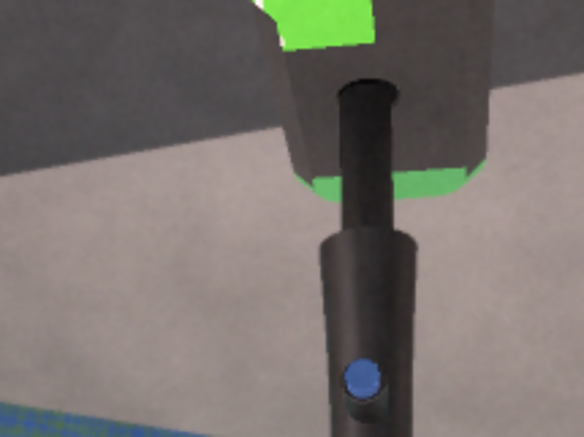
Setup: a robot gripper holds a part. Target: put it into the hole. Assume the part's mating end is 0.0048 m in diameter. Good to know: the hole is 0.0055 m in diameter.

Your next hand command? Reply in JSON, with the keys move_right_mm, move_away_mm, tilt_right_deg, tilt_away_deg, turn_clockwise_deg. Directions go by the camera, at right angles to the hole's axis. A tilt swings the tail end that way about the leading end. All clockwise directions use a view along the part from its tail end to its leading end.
{"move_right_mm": 0.3, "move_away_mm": 0.2, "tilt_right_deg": 0, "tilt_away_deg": 0, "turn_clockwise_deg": 0}
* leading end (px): [365, 98]
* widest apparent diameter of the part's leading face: 52 px
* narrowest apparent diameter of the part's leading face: 30 px
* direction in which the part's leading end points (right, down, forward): [0.00, -0.97, 0.23]
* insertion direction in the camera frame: [0.00, -0.97, 0.23]
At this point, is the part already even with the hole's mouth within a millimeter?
yes
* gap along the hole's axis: 0 mm
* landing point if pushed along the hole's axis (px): [365, 96]
